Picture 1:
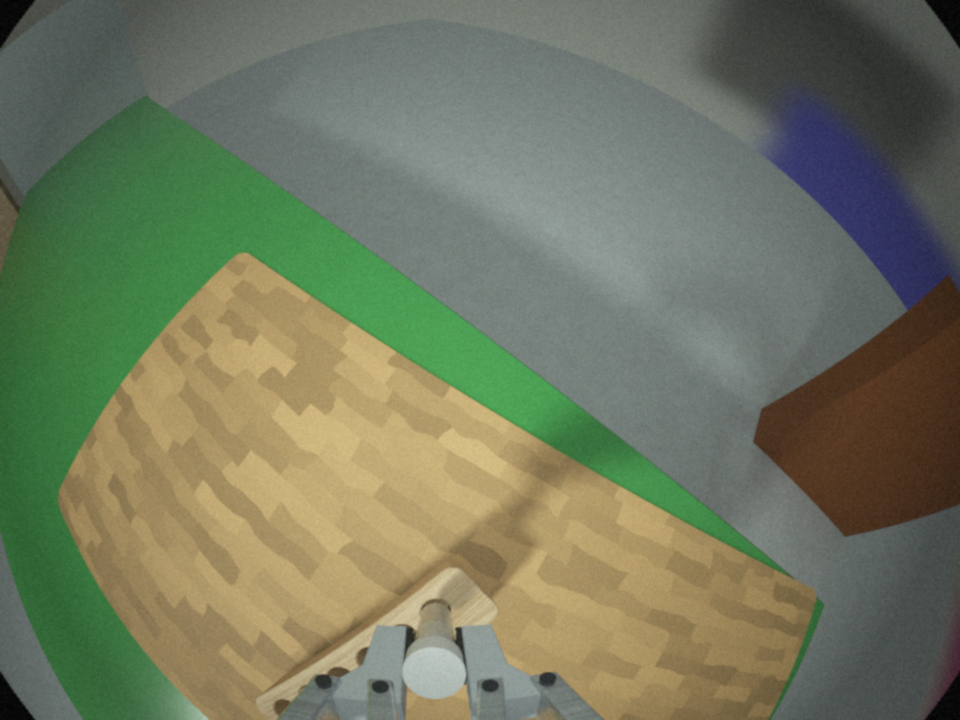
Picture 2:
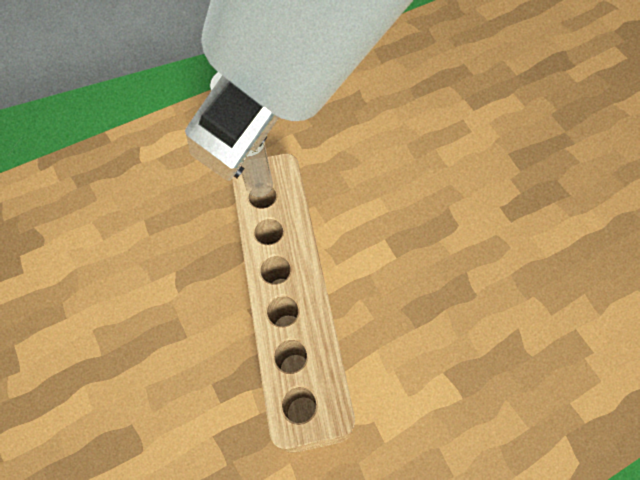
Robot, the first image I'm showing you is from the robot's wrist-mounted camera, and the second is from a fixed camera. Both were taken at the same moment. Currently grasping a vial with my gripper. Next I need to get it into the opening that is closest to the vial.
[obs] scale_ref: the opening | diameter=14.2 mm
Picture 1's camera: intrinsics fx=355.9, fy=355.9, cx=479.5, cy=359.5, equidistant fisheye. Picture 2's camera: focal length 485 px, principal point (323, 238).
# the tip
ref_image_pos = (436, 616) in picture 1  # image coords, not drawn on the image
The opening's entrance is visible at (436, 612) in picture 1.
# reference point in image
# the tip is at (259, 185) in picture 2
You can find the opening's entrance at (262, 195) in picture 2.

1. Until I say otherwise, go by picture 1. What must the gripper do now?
It's lined up and straight, so guide it straight in.
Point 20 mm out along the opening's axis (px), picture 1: (436, 623)
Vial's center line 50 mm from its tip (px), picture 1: (434, 652)
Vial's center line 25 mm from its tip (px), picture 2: (251, 155)
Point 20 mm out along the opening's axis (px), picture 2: (256, 173)
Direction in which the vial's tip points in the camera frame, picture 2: [0.02, 0.44, 0.90]
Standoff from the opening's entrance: 8.9 mm
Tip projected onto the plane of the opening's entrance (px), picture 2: (261, 195)
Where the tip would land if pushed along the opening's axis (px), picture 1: (436, 612)
